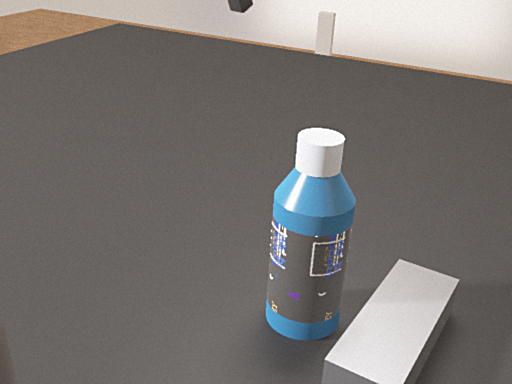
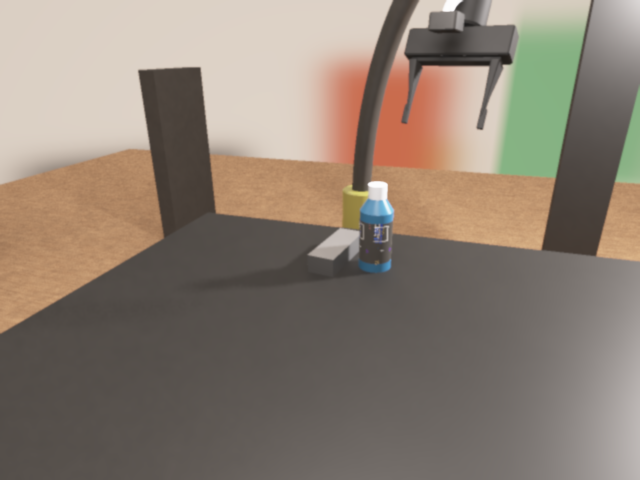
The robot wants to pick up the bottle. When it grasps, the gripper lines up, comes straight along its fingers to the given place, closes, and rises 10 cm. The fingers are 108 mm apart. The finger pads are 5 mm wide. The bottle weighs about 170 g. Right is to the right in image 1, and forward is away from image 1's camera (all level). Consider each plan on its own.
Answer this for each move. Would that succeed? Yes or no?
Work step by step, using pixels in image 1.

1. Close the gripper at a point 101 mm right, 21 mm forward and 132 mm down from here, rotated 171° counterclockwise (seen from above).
Open fingertips: (265, 175) and (388, 239)
Their height above the table: 88 mm
Way in: clear.
The fingers overlap it by 26 mm from their tips.
Width at the pads: 50 mm
Once gripped, the pads press on it about 10° from head-on.
Weight: about 170 g
Center of mass: (309, 246)
The pads can hold that.
Answer: Yes

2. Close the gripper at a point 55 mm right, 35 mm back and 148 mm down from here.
Open fingertips: (181, 237) and (326, 312)
Their height above the table: 72 mm
Way in: clear.
Between the pads: nothing. They close 42 mm to the side of it.
Answer: No

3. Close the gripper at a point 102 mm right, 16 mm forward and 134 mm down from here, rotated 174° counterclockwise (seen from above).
Open fingertips: (263, 182) and (394, 245)
Their height above the table: 86 mm
Way in: clear.
The fingers overlap it by 30 mm from their tips.
Width at the pads: 51 mm
Once gripped, the pads press on it about 5° from head-on.
Weight: about 170 g
Center of mass: (309, 246)
The pads can hold that.
Answer: Yes

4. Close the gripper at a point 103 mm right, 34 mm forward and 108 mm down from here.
Open fingertips: (261, 140) and (401, 190)
Their height above the table: 112 mm
Way in: clear.
The fingers overlap it by 29 mm from their tips.
Width at the pads: 26 mm
Once gripped, the pads press on it about 10° from head-on.
Weight: about 170 g
Center of mass: (309, 246)
The pads can hold that.
Answer: Yes
